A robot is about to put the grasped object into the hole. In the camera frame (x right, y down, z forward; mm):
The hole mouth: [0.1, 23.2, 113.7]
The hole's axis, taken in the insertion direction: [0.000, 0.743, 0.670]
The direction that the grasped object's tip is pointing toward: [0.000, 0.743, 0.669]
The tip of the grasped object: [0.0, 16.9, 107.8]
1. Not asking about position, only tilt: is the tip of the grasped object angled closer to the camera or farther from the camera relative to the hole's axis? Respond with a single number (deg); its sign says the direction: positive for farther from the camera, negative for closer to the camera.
0.0

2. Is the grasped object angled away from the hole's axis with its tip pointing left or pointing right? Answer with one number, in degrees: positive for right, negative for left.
0.0

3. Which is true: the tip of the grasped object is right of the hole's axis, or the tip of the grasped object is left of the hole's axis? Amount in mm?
0.1 mm left

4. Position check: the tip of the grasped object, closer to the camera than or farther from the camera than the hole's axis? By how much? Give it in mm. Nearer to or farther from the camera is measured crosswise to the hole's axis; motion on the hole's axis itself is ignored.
0.1 mm closer
